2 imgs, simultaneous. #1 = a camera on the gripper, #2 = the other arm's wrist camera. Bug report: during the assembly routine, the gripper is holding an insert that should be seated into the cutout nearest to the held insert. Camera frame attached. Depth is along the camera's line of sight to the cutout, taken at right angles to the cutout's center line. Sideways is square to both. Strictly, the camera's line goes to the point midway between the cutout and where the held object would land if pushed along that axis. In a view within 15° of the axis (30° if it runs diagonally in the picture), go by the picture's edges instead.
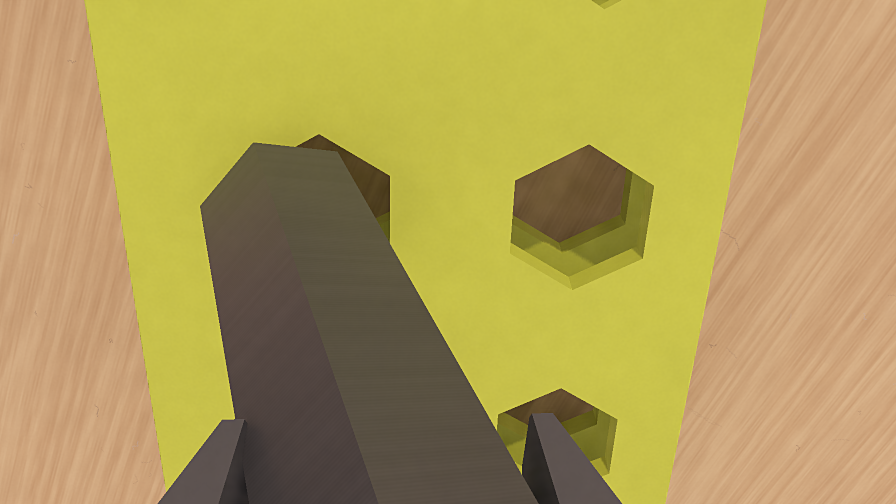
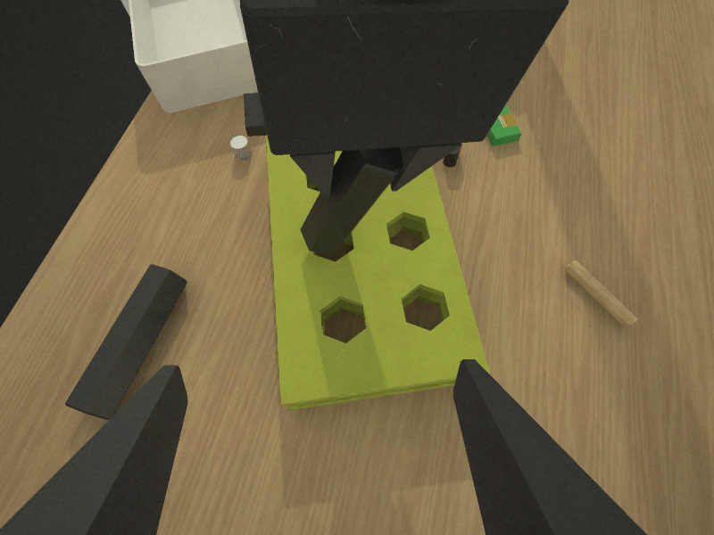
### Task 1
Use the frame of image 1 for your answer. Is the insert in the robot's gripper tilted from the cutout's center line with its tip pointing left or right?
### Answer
Left
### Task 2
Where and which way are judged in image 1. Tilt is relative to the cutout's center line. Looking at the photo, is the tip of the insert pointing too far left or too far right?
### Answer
It's pointing too far left.
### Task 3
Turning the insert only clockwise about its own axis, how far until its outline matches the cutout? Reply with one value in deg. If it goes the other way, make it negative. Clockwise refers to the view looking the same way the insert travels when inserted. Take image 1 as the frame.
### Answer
17.6
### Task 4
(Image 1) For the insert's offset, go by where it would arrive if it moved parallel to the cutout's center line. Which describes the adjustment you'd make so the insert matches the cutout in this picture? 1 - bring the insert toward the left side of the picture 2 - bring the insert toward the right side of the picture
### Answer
2
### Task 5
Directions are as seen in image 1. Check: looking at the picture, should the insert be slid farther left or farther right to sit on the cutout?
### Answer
Farther right
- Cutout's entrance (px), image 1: [322, 210]
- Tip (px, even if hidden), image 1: [284, 209]
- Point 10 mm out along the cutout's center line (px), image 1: [312, 229]
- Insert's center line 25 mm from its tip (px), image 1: [308, 277]
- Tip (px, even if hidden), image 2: [322, 235]
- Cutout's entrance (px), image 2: [332, 241]
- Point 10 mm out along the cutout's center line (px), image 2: [331, 234]
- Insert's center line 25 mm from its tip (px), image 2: [333, 219]
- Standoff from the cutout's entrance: 5.8 mm
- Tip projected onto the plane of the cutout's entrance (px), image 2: [323, 240]
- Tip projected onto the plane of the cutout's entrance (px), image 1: [290, 199]
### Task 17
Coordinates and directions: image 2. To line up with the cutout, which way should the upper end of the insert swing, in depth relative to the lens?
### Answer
Away from the lens
